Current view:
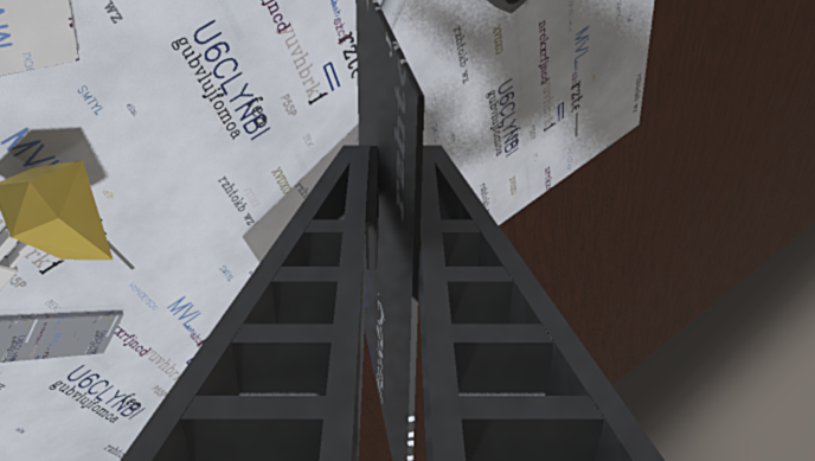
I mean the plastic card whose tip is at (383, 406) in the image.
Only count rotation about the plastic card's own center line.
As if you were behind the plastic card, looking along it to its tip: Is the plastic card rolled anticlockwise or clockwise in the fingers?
anticlockwise
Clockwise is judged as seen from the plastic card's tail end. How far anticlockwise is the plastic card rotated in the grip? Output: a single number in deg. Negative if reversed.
+10
